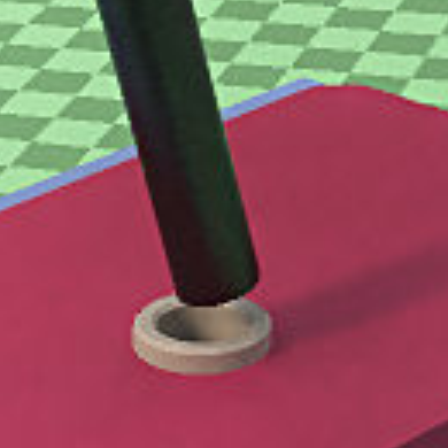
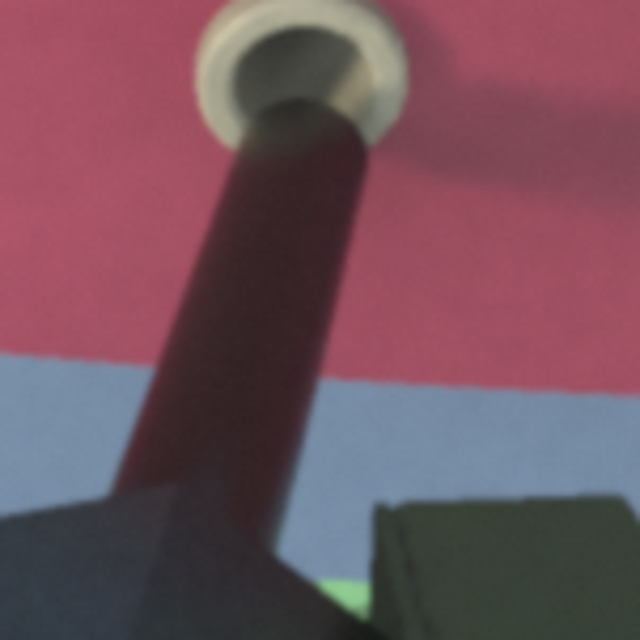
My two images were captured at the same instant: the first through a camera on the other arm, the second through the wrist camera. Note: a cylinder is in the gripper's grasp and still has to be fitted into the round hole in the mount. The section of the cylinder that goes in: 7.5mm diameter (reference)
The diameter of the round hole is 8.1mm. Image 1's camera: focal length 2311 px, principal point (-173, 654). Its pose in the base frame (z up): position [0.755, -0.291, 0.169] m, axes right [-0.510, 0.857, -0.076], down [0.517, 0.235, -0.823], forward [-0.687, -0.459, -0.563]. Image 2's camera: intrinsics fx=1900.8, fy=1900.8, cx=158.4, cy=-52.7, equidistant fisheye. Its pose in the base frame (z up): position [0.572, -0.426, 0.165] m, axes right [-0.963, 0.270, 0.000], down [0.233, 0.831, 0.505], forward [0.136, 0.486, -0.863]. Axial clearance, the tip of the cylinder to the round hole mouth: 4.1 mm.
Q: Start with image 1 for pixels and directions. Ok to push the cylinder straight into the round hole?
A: Not yet. Swing the cylinder's rear end 14 degrees right and 4 degrees away from the camera, pivoting on its tip. Move the cylinder 1.4 mm left and 1.3 mm away from the camera. Then slide it straight in.
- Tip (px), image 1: (218, 283)
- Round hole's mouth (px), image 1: (202, 319)
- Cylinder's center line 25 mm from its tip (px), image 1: (149, 22)
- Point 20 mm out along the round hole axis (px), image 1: (205, 105)
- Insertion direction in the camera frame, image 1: [0.08, 0.82, 0.56]
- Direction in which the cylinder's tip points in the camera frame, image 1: [0.32, 0.76, 0.56]
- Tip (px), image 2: (303, 157)
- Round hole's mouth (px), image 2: (303, 89)
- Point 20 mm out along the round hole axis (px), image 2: (328, 319)
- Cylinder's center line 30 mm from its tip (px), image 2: (206, 480)
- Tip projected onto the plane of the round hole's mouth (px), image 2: (298, 115)
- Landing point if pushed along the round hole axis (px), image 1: (217, 326)
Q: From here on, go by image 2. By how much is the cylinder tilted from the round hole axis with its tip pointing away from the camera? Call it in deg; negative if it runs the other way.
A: 10
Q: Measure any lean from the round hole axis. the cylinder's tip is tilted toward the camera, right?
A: no
